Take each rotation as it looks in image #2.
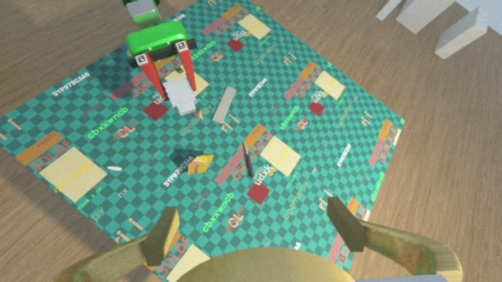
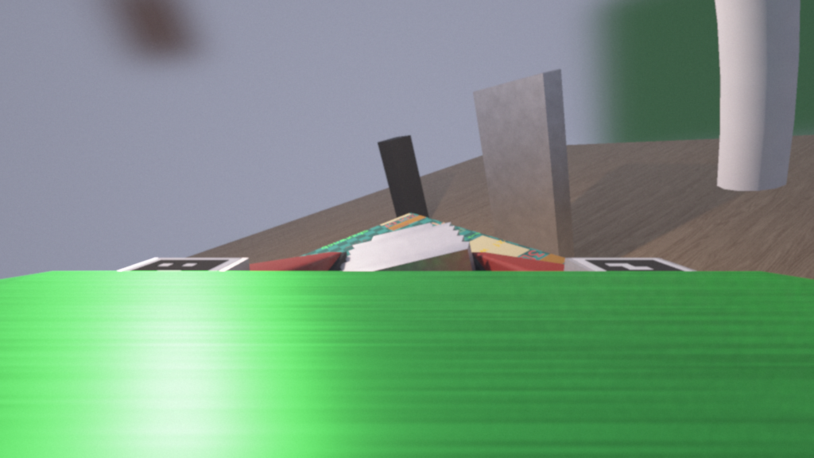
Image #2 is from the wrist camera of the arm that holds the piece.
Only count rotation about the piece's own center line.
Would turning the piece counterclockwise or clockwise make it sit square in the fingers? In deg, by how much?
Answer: clockwise, 14 deg
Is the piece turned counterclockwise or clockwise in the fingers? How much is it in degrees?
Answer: counterclockwise, 14 deg
